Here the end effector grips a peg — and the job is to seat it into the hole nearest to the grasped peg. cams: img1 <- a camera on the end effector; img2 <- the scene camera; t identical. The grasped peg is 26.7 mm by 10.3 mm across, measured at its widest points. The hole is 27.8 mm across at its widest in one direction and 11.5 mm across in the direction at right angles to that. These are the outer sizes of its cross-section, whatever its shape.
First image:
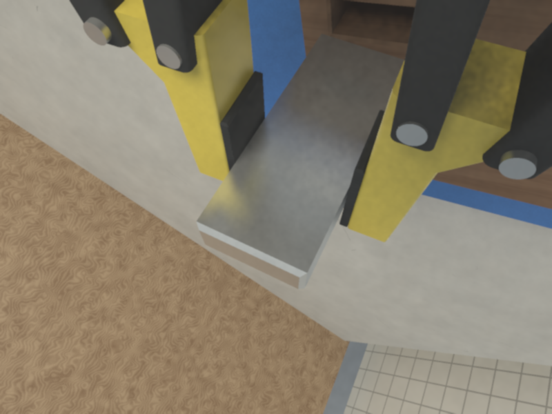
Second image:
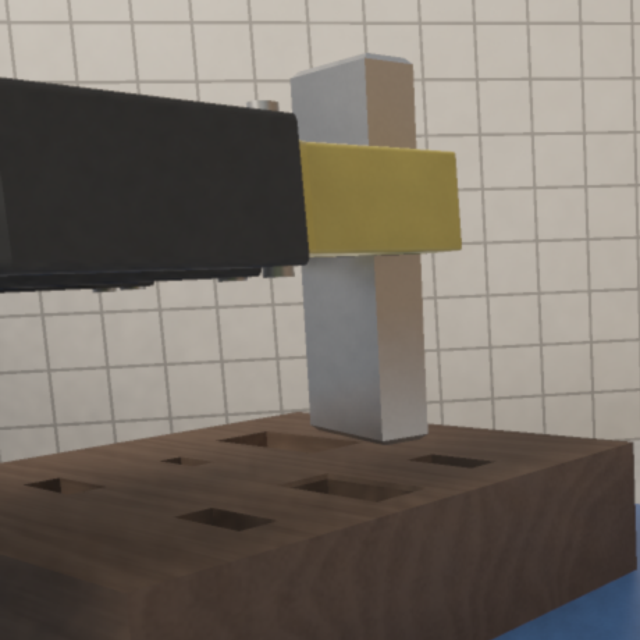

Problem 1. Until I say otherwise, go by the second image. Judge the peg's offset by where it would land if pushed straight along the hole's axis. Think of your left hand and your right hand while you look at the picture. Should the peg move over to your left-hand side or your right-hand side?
It should move over to the left-hand side.

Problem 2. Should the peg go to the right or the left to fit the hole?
It should go to the left.

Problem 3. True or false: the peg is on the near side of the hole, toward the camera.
False

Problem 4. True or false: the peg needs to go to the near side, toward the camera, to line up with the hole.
True

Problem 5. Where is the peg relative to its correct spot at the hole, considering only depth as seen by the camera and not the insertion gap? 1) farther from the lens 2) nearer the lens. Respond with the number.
1
